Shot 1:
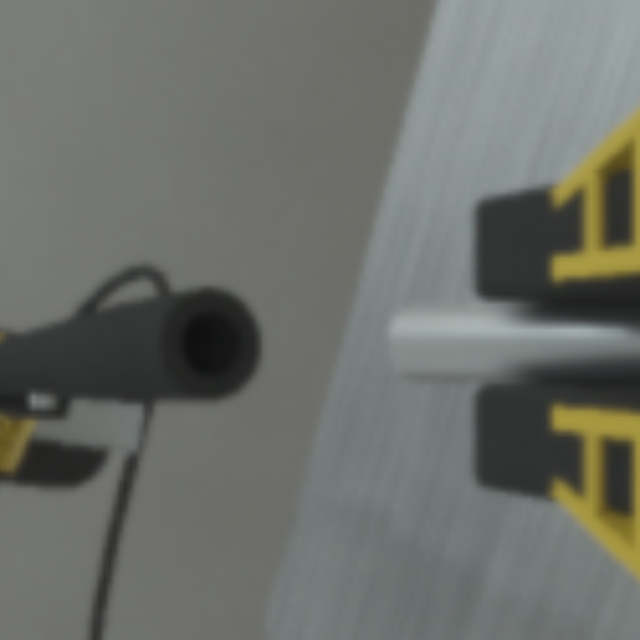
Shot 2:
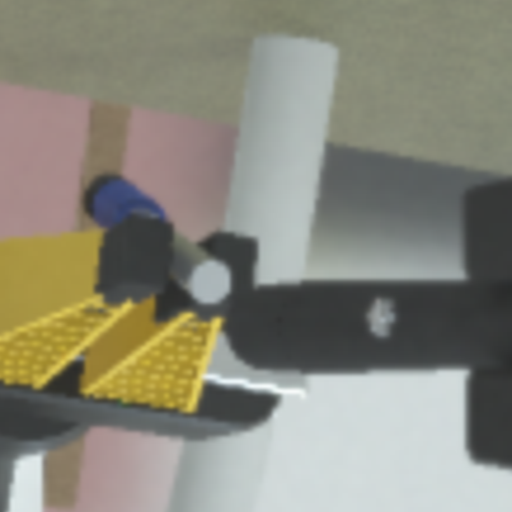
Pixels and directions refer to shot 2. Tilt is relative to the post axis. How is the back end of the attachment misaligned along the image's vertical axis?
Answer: Tilted up
